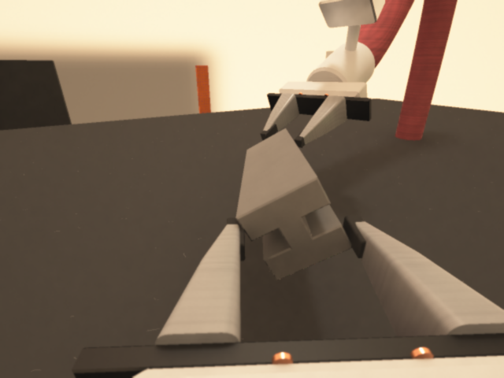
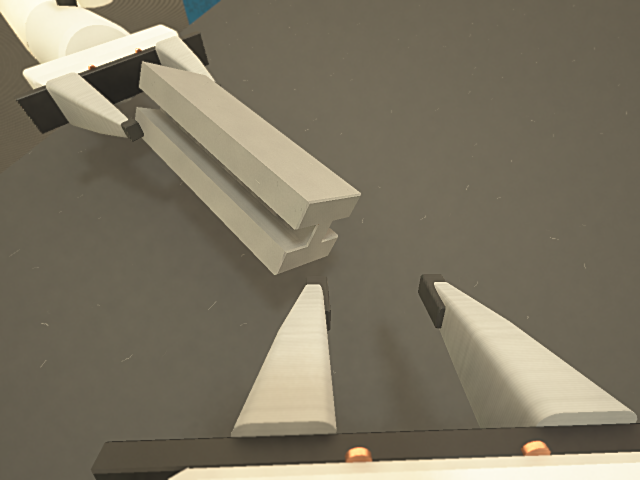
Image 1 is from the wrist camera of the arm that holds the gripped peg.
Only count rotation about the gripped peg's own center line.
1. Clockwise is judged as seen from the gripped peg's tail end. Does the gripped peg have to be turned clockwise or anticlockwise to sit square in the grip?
clockwise
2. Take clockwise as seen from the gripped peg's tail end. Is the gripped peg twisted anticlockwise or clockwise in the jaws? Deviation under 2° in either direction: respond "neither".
anticlockwise
